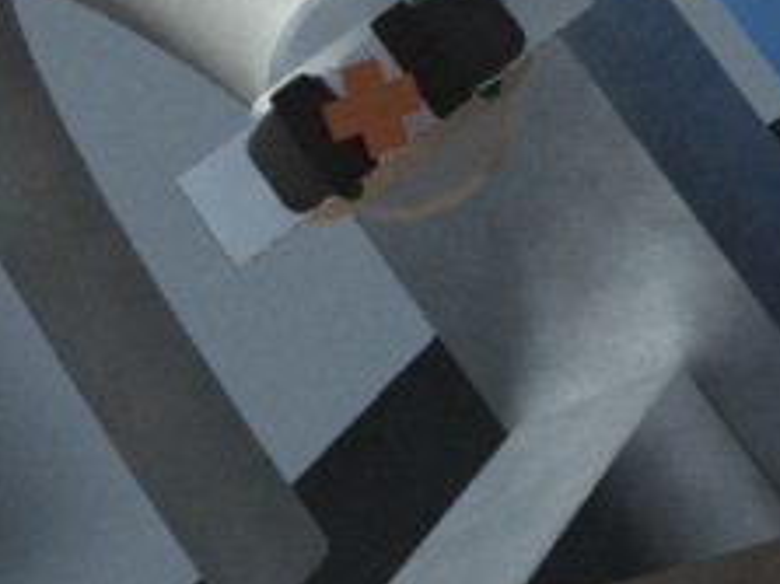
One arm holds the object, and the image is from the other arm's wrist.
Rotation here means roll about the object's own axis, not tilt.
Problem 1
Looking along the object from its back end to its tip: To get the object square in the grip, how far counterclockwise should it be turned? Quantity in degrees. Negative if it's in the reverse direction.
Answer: -15.7

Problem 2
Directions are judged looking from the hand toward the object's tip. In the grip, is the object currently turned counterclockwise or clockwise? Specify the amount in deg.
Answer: 15.7° counterclockwise

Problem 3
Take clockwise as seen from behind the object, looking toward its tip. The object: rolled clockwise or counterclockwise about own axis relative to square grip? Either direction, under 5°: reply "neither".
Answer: Counterclockwise

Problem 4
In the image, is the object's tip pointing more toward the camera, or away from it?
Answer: Toward

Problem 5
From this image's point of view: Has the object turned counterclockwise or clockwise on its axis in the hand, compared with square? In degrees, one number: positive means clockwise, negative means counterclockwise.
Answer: +15.7
